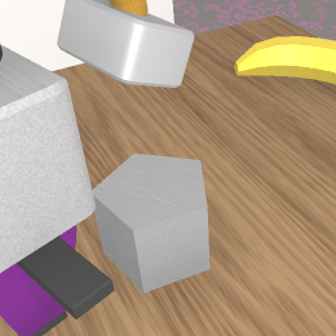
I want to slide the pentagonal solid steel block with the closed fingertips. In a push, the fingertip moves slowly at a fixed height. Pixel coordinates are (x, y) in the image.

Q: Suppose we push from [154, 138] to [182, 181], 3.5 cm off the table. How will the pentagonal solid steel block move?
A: It slides, and turns clockwise by about 30° (seen from above).
